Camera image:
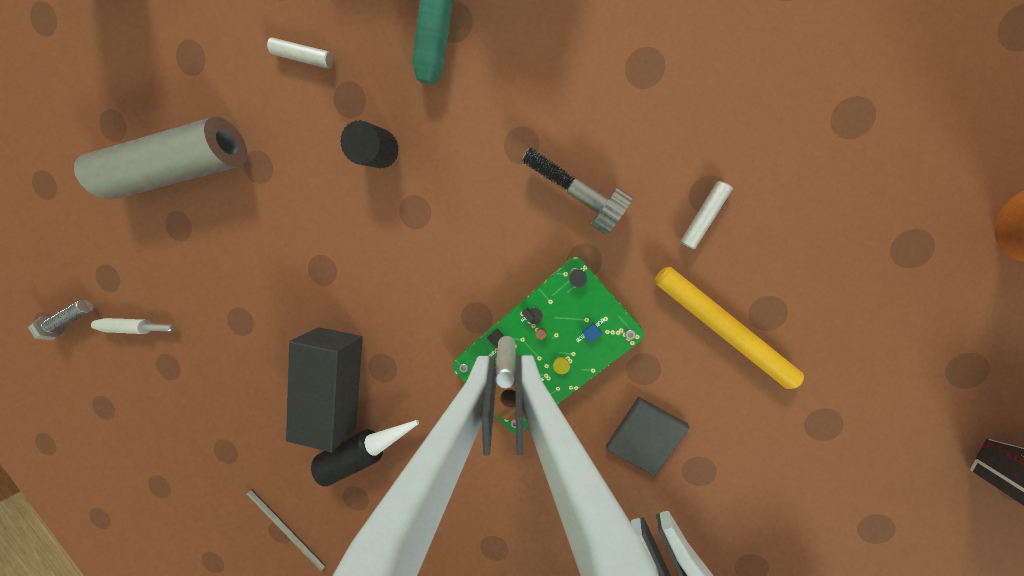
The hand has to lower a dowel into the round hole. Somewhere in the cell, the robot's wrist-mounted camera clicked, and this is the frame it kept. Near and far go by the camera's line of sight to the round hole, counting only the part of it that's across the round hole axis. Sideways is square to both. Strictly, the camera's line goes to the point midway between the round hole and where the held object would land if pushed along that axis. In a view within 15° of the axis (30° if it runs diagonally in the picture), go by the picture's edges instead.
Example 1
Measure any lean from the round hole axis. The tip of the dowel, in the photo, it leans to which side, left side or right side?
left
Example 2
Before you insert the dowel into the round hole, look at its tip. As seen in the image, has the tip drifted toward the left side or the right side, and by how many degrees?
The left side, 9.5 degrees
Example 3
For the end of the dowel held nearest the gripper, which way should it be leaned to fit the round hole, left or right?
left
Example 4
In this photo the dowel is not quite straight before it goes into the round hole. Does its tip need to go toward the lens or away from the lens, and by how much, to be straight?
Away from the lens, 1.9°
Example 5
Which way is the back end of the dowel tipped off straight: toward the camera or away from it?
The back end is tipped away from the camera.
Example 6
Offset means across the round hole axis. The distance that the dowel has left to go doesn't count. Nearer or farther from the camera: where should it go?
farther
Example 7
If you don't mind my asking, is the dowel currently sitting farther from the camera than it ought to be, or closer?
closer
